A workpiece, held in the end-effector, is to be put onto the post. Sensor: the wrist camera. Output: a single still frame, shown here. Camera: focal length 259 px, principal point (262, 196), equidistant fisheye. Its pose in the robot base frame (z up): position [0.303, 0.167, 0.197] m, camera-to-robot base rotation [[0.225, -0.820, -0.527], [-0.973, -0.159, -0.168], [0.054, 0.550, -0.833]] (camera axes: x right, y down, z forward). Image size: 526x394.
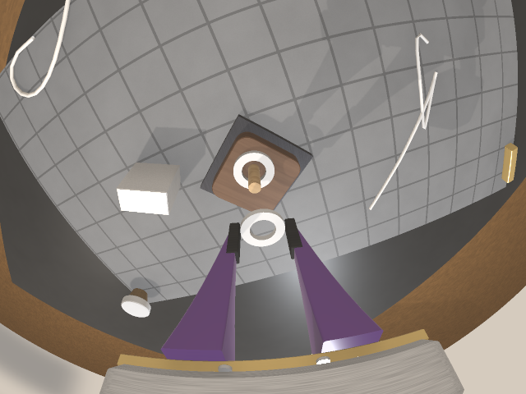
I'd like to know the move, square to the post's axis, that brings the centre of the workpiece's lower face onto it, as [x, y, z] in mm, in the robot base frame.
[25.0, 10.5, 0.0]
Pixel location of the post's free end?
(254, 188)
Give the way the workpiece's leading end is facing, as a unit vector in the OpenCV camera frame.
[-0.10, -0.55, 0.83]
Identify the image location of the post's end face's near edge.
(254, 182)
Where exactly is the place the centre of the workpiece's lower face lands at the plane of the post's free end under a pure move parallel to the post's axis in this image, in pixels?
(261, 218)
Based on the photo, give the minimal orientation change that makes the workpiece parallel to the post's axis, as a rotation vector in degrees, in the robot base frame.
[-3, -1, 0]
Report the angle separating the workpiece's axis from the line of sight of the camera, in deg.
40
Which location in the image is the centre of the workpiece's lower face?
(262, 226)
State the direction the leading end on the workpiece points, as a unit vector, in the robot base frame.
[-0.01, 0.05, -1.00]
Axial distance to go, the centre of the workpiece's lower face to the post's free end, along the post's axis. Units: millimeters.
8.9 mm
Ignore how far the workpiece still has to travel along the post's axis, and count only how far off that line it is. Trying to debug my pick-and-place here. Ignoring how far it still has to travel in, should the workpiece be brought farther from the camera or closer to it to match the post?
Closer
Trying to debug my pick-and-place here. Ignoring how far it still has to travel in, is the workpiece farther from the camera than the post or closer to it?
Farther
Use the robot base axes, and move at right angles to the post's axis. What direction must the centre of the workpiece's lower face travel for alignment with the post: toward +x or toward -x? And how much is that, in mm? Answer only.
25.0 mm +x
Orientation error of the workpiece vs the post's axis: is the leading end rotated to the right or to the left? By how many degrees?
3 degrees left
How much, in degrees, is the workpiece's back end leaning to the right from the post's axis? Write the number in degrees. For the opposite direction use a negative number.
3
